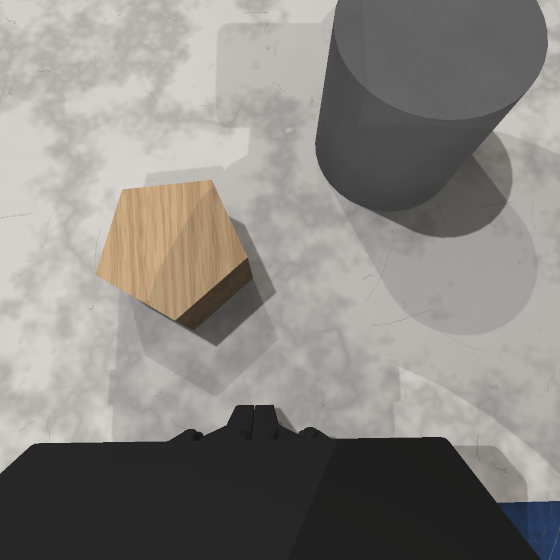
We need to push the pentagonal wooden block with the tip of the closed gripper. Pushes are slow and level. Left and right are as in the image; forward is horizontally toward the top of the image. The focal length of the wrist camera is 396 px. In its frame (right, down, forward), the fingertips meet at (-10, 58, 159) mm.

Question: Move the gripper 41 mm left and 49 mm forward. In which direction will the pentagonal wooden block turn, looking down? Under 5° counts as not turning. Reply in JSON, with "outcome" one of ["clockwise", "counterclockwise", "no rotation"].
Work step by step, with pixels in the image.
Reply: The push goes from (255, 424) to (160, 305).
In the image, it goes mostly up.
The center of mass is at (180, 255). Projected to the push's height, it's at (186, 262).
The push's line passes left of the center of mass.
Pushing up, left of the center of mass, turns it clockwise.
Answer: {"outcome": "clockwise"}
